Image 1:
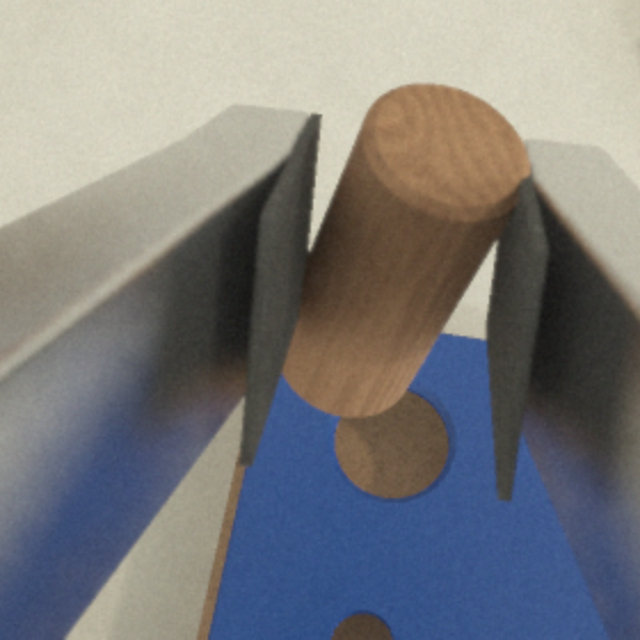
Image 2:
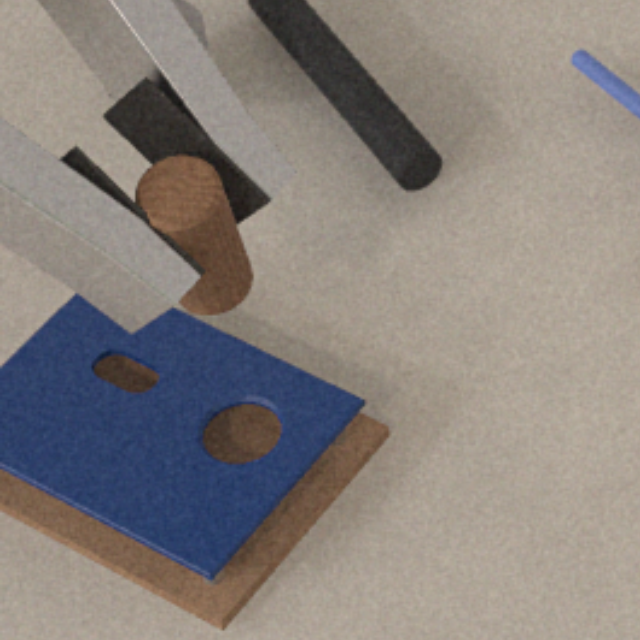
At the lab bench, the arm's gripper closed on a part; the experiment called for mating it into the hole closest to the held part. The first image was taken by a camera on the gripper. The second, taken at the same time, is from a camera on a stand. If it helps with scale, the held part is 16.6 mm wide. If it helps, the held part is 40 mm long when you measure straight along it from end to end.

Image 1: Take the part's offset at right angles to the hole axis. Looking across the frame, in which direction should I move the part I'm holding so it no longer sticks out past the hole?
To the right.
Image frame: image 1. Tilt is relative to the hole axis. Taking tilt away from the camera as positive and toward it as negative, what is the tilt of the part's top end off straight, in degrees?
+7°
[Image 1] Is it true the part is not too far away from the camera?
Yes
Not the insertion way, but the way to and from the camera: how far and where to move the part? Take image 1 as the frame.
5.3 mm farther from the camera
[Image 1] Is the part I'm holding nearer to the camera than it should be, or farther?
It's nearer than it should be.
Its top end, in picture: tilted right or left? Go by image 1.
right
